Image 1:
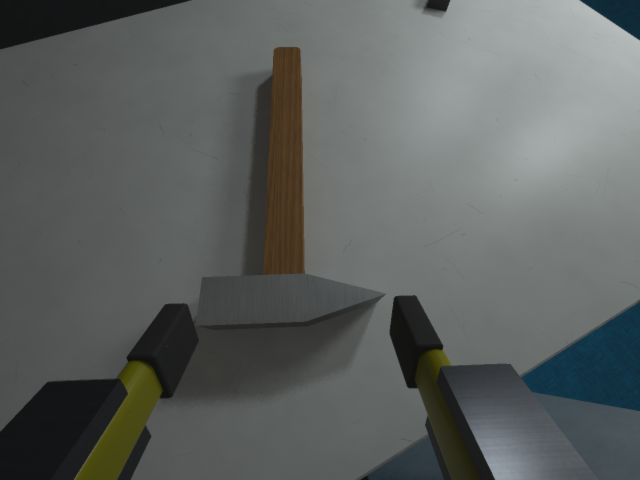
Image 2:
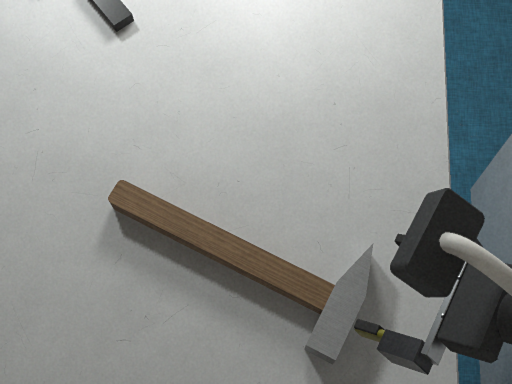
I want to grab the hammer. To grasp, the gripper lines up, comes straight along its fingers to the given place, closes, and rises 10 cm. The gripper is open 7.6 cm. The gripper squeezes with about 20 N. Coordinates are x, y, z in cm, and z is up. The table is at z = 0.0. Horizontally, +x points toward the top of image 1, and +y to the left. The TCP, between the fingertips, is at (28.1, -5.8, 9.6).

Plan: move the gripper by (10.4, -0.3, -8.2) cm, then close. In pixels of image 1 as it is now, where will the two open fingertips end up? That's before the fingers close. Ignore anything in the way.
(264, 200) and (358, 198)

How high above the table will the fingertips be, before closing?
1.4 cm

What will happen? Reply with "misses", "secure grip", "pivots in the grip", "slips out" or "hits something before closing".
pivots in the grip

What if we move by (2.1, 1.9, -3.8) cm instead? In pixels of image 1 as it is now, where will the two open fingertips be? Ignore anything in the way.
(196, 290) and (335, 286)

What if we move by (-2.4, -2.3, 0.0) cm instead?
(248, 394) and (464, 386)

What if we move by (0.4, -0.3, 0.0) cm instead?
(202, 311) and (396, 304)

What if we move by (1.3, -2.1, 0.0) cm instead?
(251, 290) and (438, 283)

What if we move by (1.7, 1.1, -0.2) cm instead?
(177, 279) and (360, 273)

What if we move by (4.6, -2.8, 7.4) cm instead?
(218, 42) and (595, 34)

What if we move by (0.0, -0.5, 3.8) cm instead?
(148, 306) and (444, 296)

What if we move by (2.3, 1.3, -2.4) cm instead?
(197, 279) and (349, 274)
